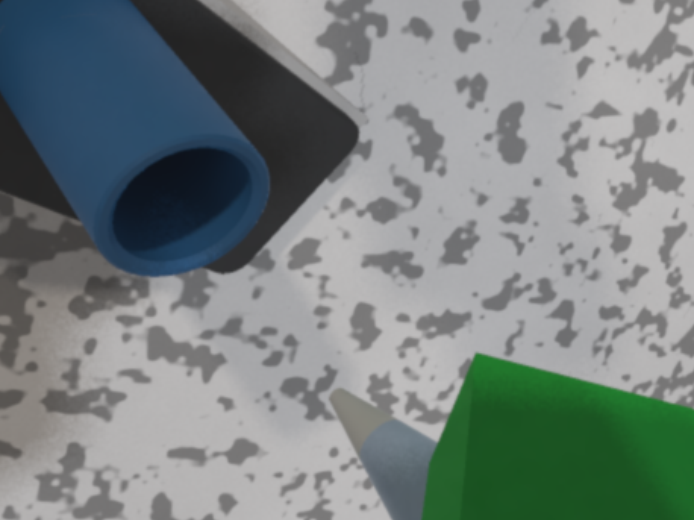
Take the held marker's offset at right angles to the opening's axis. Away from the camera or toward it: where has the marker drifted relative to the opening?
Toward it

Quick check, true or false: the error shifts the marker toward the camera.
True

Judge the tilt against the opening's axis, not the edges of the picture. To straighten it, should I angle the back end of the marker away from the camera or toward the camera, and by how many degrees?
Away from the camera, 10 degrees

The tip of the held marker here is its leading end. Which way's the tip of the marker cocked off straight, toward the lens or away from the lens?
Away

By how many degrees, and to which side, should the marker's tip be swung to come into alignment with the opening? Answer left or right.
5 degrees, right
